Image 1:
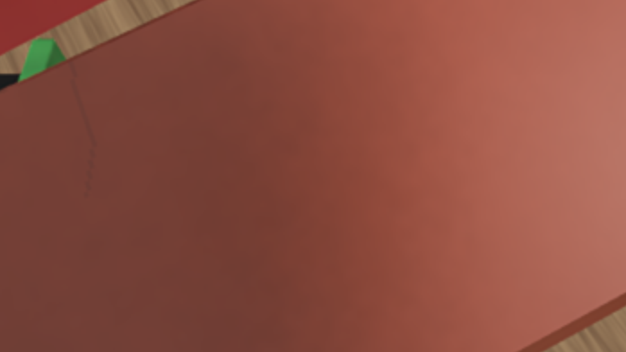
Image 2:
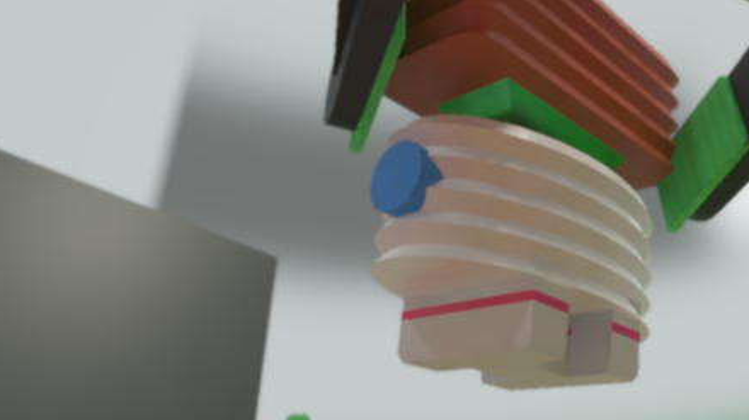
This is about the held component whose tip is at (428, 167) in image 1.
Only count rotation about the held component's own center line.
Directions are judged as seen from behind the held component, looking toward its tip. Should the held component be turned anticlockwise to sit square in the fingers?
no

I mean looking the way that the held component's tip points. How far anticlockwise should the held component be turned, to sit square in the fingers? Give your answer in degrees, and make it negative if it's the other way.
-26

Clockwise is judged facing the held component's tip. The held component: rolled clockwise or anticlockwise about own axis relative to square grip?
clockwise
